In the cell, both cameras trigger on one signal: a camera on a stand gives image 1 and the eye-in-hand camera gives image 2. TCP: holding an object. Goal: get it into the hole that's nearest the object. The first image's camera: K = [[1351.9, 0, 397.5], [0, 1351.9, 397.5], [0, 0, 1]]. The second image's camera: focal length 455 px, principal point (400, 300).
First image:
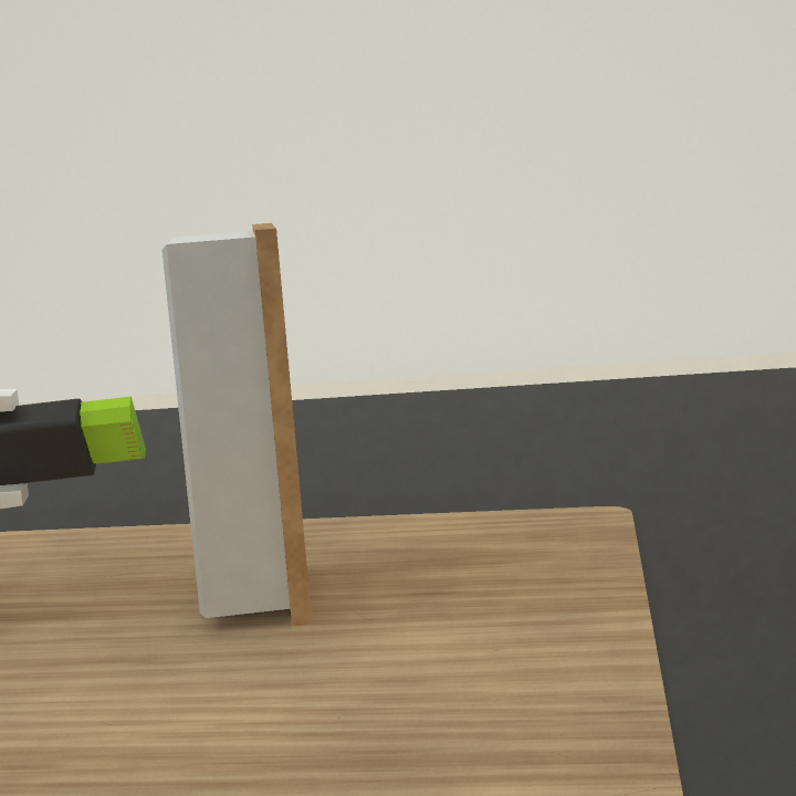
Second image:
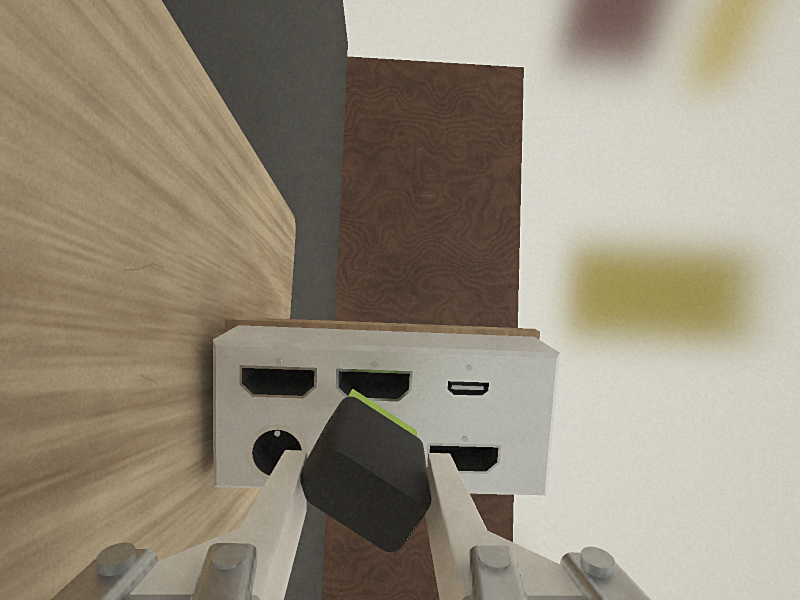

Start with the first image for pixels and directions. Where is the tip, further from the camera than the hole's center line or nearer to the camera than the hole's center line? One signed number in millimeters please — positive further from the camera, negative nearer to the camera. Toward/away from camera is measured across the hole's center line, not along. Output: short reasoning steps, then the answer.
The first image: tip at (137, 431), hole at (186, 428)
The second image: tip at (377, 420), hole at (373, 385)
Let g be the gap along the axis, d the offset away from the first image's camera, and s the offset downward in the first image
s ≈ -0.5 mm
In the first image it looks 16.2 mm out along the axis: 1.0 g - 0.05 d = 16.2
In the second image it looks 10.7 mm out along the axis: 0.3 g - 0.93 d + 0.2 s = 10.7
Solving: g = 15.9 mm, d = -6.5 mm
So: -6.5
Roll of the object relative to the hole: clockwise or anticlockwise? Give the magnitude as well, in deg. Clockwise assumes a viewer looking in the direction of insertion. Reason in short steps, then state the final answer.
Across its tip, its midline runs from (130, 404) to (145, 456)
Matched to the hole, that would run from (132, 396) to (143, 465)
So it's rolled about 30° clockwise
So: Clockwise, 30°
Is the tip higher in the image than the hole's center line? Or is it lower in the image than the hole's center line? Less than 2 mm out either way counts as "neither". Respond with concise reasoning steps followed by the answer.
Tip at (137, 431), hole at (186, 428)
Gap along the axis ≈ 15.9 mm
Pushed straight in, it lands at (185, 426)
Its miss has a component of 1.6 px toward the top of the picture
Scale that way ≈ 2.94 px/mm
Offset = 1.6 / 2.94 = 0.5 mm
So: neither
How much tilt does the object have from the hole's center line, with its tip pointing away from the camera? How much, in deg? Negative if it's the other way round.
-6
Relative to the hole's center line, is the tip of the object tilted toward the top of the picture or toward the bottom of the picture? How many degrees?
Up, 1°
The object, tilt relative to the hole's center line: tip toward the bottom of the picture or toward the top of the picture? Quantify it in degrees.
Up, 1°
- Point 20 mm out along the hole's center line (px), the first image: (127, 433)
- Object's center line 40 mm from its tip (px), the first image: (19, 444)
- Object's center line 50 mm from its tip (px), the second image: (364, 492)
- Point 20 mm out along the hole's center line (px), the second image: (372, 405)
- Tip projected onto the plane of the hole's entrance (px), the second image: (377, 402)
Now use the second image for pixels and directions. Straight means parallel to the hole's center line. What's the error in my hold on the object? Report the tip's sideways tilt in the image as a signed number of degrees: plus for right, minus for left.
2°
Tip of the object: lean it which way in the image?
Left
